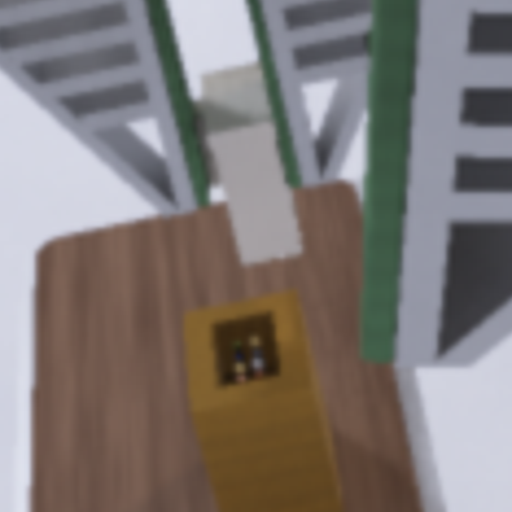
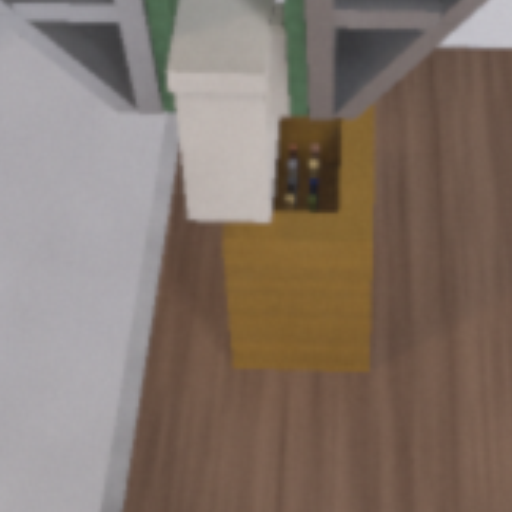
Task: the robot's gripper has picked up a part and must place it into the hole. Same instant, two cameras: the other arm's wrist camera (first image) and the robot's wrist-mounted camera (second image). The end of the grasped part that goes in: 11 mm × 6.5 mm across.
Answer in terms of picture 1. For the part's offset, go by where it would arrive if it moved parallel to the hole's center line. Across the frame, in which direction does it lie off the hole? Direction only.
right

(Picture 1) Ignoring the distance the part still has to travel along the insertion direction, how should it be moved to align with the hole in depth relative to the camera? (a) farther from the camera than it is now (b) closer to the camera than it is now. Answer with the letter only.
b
